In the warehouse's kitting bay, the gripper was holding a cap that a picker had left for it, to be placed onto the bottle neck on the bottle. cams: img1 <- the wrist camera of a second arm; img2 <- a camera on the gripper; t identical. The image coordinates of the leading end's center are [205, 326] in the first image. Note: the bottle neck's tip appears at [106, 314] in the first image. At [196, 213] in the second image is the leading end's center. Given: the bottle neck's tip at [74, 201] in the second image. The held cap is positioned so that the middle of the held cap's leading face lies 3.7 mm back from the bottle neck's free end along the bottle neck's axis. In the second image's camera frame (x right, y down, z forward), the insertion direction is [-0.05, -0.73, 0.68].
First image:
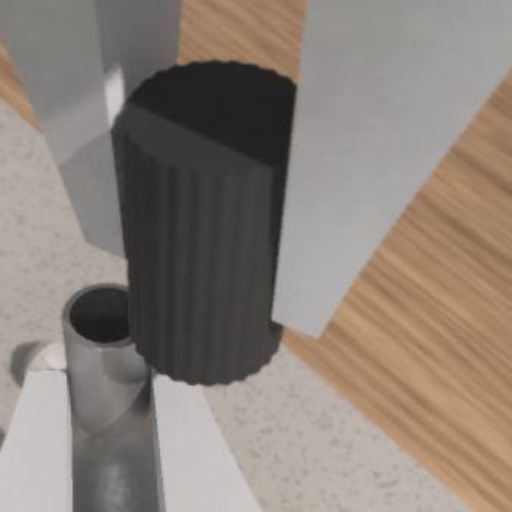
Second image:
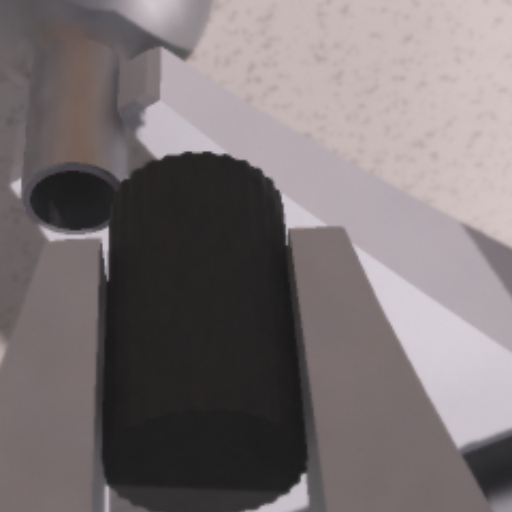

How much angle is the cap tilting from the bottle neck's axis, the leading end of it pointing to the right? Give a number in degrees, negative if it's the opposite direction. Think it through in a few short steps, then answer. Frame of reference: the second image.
Leading end at [196, 213]
20 mm back along its center line: [202, 383]
If it were straight, that would be at [205, 384]
The difference has a component of 4.0 px to the left
At about 11.57 px/mm, that's 4.0 / 11.57 = 0.3 mm
Its back end leans asin(0.3 / 20) = 1° that way, so its leading end points to the right
Answer: 1
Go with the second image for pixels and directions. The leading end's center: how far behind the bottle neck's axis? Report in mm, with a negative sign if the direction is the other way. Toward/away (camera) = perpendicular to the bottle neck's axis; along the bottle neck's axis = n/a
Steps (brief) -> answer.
The second image: leading end at [196, 213], bottle neck at [74, 201]
The first image: leading end at [205, 326], bottle neck at [106, 314]
Let g be the gap along the axis, d the offset away from the second image's camera, and s the offset to the right in the second image
s ≈ 12.1 mm
In the second image it looks 0.7 mm out along the axis: 0.73 g + 0.68 d - 0.05 s = 0.7
In the first image it looks -1.9 mm out along the axis: 0.65 g - 0.6 d - 0.46 s = -1.9
Solving: g = 3.7 mm, d = -2.1 mm
Answer: -2.1
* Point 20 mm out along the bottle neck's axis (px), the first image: [99, 185]
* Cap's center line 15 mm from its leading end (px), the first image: [211, 226]
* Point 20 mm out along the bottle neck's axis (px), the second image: [67, 365]
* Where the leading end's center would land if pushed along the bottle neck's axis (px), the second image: [195, 185]
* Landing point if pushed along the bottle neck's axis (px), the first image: [203, 347]
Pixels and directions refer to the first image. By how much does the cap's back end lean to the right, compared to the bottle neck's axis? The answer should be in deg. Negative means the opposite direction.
-1
